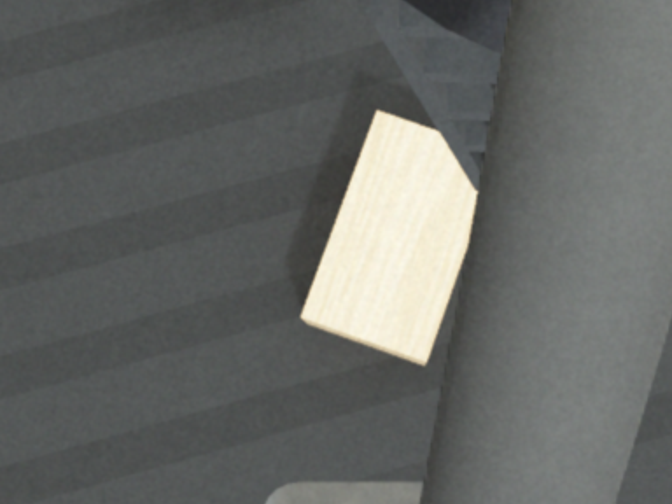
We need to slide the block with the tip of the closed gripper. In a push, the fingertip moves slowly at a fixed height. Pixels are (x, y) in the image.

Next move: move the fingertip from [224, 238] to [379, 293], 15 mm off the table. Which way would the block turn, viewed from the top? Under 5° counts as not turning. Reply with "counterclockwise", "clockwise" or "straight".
counterclockwise
